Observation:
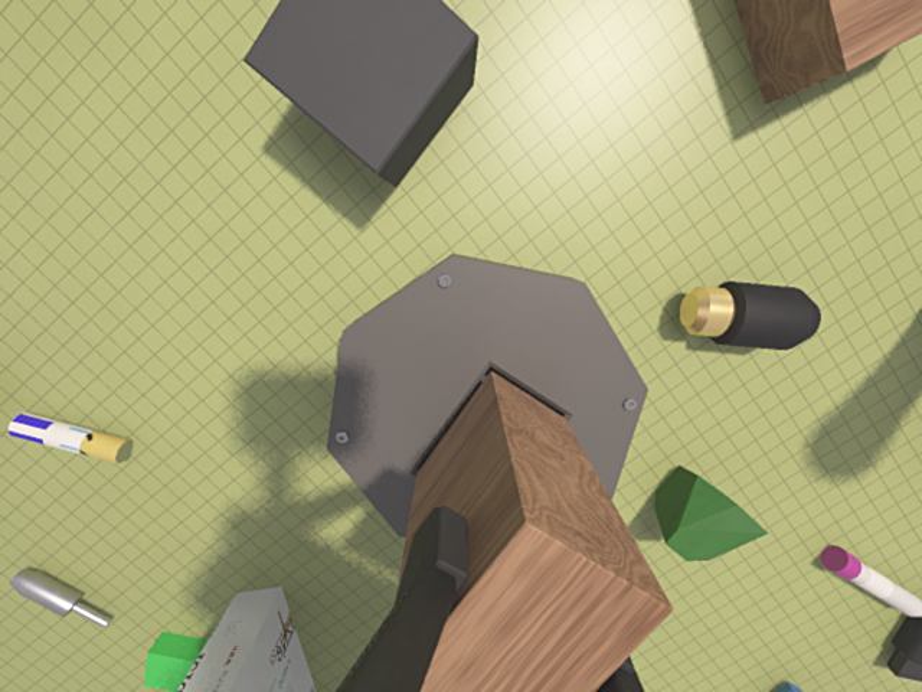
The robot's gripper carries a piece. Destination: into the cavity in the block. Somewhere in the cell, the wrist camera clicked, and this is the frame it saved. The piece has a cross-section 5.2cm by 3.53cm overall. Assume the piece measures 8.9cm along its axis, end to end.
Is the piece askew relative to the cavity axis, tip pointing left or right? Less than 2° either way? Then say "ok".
ok

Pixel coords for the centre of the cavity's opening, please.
(489,444)

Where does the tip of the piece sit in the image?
(490,446)

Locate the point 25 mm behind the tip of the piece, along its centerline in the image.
(495,481)

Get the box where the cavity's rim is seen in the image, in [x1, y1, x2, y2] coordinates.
[415, 367, 566, 514]

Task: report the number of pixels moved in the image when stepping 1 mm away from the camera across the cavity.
2.3

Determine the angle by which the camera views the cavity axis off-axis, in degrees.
28

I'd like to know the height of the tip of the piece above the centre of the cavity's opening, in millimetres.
1.7

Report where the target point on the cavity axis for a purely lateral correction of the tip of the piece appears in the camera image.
(490,446)

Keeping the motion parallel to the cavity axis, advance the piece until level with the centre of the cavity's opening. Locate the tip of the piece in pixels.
(489,444)

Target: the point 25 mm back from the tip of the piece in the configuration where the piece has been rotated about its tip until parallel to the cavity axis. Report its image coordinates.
(495,482)

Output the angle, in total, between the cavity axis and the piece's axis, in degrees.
0
